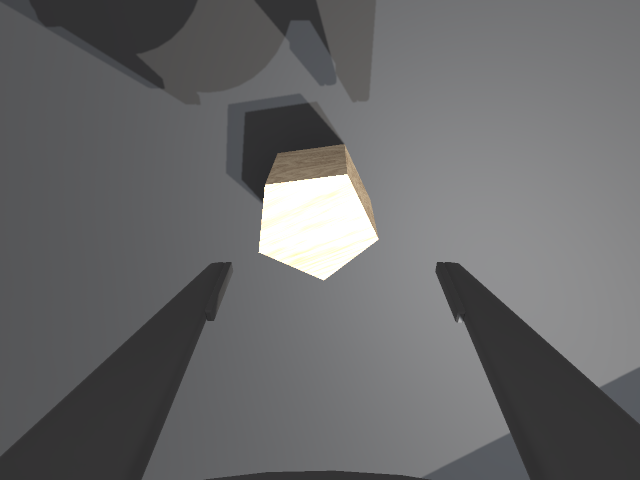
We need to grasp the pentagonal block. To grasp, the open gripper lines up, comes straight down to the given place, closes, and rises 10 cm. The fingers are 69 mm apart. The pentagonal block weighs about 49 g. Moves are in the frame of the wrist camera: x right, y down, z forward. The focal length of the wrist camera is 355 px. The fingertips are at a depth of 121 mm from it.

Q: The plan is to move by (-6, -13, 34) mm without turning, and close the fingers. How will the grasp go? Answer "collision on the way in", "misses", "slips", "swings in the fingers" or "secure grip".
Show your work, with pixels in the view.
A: Open fingertips: (237, 229) and (395, 229)
Their height above the table: 43 mm
Way in: clear.
Between the pads: nothing. They close 3 mm short of it.
Answer: misses

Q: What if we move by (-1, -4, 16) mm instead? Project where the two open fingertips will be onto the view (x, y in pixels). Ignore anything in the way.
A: (240, 253) and (419, 252)

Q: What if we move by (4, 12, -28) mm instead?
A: (220, 319) and (485, 320)

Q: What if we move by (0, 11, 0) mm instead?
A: (232, 297) and (435, 297)

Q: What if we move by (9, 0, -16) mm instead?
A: (249, 270) and (483, 270)
